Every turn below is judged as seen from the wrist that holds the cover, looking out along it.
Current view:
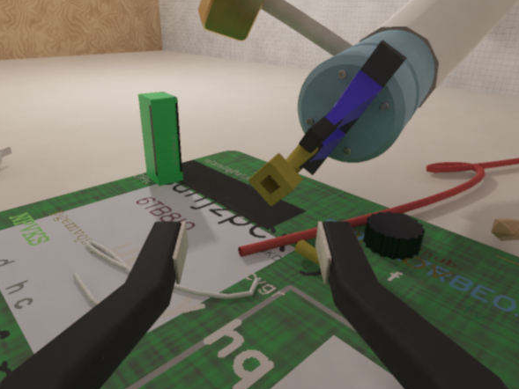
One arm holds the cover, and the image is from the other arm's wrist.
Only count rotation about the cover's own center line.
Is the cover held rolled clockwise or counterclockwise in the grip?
Counterclockwise
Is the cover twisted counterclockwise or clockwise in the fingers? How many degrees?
Counterclockwise, 12°
